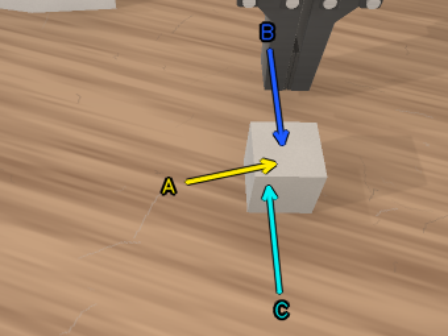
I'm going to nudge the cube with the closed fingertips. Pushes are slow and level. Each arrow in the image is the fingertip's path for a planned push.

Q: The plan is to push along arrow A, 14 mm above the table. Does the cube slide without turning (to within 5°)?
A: Yes.
